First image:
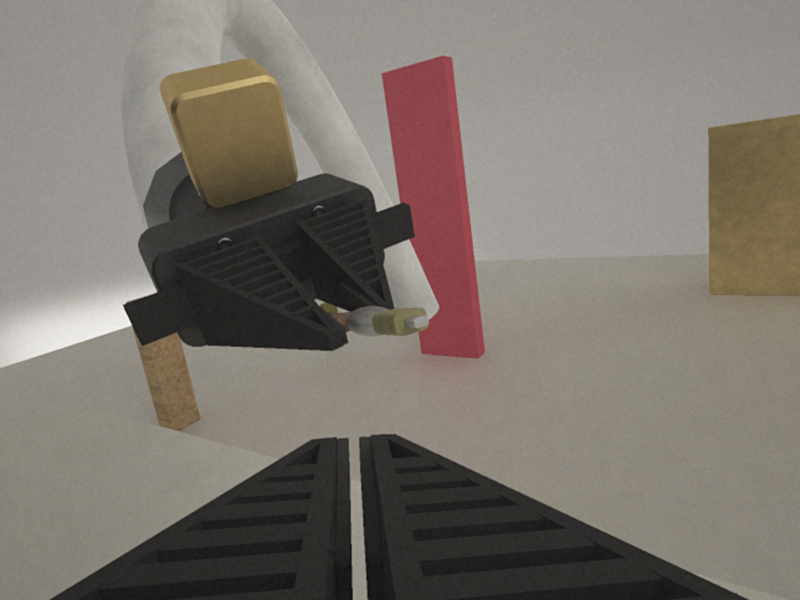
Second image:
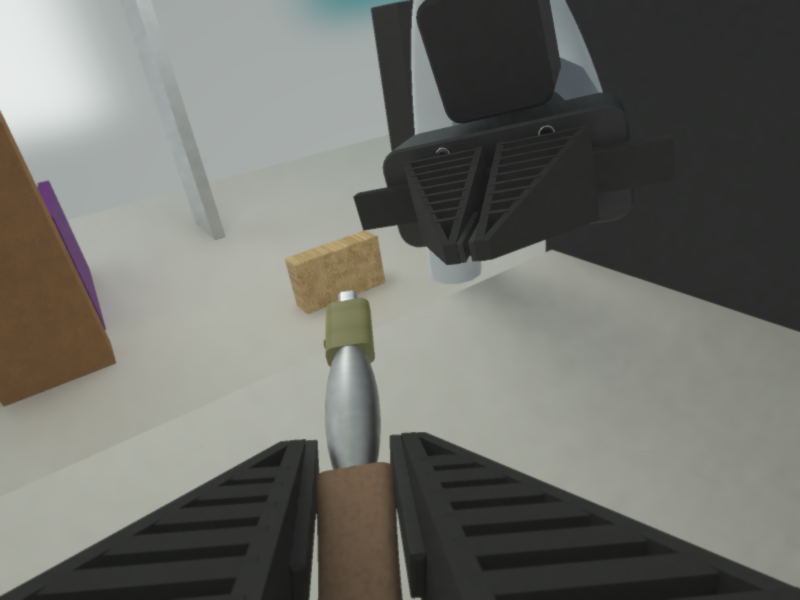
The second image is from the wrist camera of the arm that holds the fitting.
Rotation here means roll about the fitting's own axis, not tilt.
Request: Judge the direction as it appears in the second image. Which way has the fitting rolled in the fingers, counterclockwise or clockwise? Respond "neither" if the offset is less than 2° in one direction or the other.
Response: Counterclockwise

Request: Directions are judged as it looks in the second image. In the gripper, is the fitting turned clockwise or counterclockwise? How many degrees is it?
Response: Counterclockwise, 9°
